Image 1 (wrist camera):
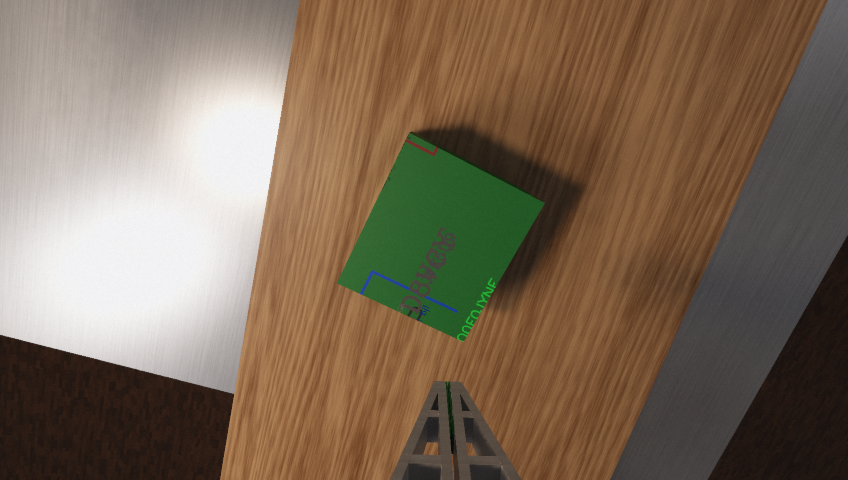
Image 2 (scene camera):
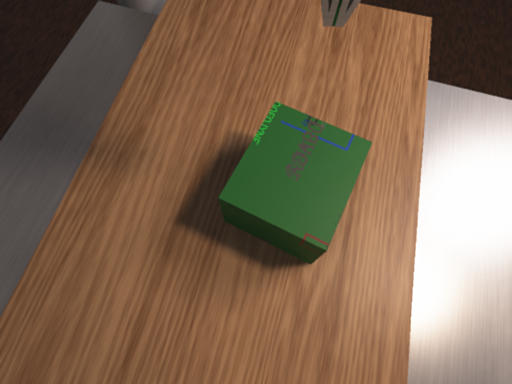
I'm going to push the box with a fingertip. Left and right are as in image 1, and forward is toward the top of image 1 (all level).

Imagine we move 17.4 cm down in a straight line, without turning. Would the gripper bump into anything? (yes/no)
yes
